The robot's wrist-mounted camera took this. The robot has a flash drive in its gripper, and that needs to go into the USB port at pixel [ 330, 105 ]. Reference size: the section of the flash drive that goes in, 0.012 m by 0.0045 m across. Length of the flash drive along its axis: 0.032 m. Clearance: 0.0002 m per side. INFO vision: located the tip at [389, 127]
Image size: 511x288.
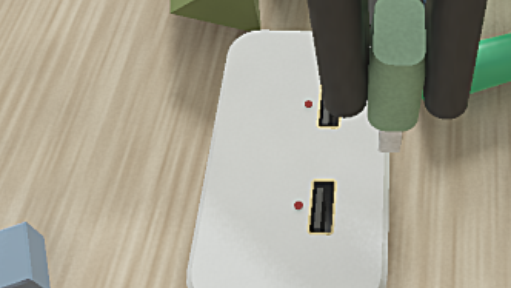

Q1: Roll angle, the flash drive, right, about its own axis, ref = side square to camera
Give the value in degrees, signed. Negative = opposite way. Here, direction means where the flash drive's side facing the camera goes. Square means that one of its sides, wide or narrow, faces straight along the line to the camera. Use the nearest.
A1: 4

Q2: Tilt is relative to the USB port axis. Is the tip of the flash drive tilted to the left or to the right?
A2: The tip is tilted to the left.

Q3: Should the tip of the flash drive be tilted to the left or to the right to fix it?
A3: The tip should be tilted to the right.

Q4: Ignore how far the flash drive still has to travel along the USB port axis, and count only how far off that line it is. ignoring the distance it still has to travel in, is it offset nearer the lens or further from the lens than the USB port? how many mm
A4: nearer the lens, 17.3 mm

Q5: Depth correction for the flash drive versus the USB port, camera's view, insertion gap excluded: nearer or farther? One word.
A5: farther

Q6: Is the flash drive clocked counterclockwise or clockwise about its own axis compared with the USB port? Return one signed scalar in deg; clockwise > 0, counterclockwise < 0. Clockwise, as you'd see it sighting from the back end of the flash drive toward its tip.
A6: 0
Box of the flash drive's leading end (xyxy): [378, 102, 400, 153]
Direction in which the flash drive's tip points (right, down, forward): [-0.05, 0.54, 0.84]
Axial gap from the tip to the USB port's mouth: 17.8 mm
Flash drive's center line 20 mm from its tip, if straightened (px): [392, 71]
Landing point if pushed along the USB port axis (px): [388, 166]
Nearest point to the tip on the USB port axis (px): [325, 61]
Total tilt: 2 degrees
